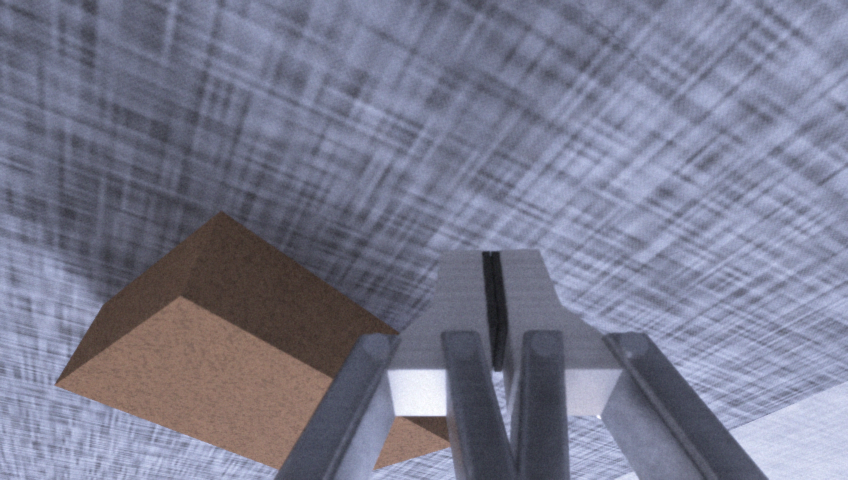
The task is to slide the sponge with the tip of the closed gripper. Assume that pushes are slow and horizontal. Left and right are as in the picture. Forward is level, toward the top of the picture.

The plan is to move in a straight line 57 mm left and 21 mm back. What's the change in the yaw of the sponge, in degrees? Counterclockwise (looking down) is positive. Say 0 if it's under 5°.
25

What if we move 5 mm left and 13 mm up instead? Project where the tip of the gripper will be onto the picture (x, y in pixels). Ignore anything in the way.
(467, 325)

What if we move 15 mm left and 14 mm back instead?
(421, 313)
